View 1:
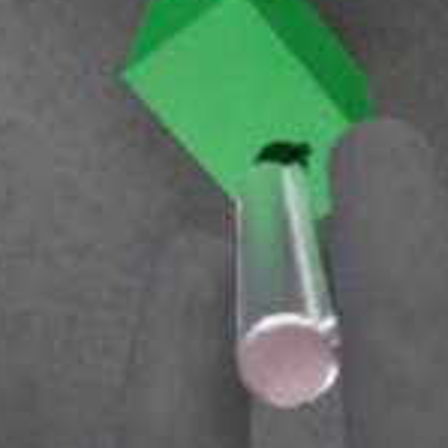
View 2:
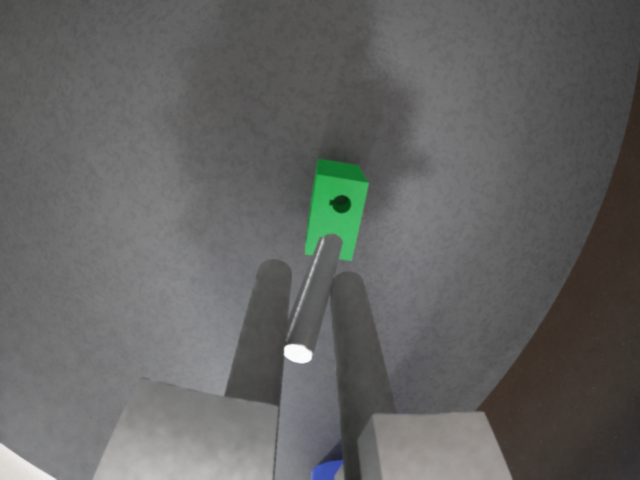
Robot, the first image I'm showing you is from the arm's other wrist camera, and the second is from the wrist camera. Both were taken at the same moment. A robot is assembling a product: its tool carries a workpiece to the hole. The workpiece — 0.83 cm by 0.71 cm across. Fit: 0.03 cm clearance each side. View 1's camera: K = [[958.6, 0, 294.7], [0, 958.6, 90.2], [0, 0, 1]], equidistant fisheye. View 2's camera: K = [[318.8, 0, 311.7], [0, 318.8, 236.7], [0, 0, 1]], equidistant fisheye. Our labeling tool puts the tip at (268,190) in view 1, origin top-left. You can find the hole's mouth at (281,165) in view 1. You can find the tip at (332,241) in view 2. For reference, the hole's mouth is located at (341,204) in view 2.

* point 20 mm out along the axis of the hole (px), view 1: (283,239)
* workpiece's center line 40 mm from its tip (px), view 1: (283,321)
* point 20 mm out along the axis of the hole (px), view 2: (345,222)
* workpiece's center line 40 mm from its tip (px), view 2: (305,329)
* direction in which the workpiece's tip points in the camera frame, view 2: [0.22, -0.53, 0.82]
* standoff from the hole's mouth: 21 mm
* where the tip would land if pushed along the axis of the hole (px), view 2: (330,219)
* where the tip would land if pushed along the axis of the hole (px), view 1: (268,116)
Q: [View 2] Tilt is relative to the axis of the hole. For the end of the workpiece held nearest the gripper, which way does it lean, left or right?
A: left
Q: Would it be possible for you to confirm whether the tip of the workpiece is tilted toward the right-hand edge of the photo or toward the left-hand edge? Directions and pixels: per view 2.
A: It is tilted toward the right-hand edge.
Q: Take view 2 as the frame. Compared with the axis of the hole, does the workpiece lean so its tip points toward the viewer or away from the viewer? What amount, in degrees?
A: toward, 6.7°
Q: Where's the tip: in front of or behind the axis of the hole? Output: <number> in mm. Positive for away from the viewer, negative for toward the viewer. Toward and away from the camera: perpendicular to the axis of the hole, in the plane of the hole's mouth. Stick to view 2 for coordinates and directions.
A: 6
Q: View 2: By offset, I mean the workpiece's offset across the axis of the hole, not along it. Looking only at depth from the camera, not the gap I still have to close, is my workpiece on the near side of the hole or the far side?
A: It's on the far side.
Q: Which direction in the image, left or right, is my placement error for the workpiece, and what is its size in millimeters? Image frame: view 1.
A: Left, 2 mm
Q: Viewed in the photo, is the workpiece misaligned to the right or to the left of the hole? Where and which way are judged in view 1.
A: Left
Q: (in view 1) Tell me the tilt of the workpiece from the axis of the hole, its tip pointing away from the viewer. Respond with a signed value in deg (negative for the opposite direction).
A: 14.1
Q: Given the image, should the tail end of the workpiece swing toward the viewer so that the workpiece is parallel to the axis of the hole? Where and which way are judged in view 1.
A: no
